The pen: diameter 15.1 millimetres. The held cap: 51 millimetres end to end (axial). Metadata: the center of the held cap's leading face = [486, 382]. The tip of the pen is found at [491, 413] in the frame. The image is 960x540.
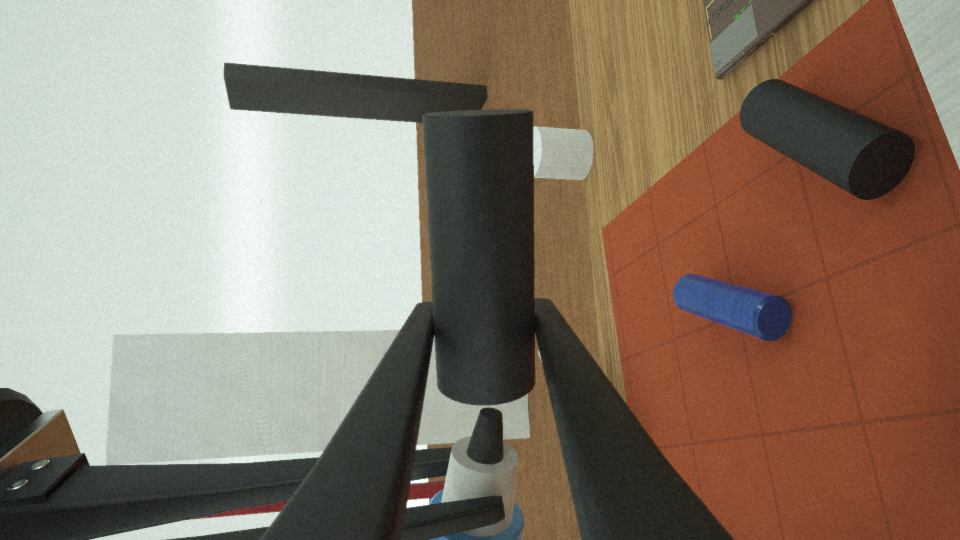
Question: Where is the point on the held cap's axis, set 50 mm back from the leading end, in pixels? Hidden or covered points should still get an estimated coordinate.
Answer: [477, 117]

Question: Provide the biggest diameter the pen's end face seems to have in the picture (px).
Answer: 23 px

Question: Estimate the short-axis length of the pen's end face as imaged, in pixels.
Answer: 11 px

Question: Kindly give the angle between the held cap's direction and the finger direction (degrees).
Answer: 90.0°

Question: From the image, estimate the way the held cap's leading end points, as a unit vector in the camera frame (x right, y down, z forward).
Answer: [0.03, 0.96, 0.29]

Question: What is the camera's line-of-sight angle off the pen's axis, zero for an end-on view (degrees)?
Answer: 61.7°

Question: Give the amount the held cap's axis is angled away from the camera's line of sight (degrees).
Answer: 63.8°

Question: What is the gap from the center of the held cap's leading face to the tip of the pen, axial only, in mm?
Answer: 7 mm

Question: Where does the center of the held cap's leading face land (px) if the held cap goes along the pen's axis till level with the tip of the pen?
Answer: [481, 413]

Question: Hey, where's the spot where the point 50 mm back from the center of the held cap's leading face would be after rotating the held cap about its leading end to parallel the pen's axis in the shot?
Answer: [524, 119]

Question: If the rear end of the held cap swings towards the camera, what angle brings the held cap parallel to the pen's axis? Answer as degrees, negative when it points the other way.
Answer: -0.9

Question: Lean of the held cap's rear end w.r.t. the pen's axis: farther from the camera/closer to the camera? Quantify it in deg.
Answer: Closer, 0.9°

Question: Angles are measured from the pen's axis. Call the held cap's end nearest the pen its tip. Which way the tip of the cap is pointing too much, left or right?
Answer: It points too much to the right.

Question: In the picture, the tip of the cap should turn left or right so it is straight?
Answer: left
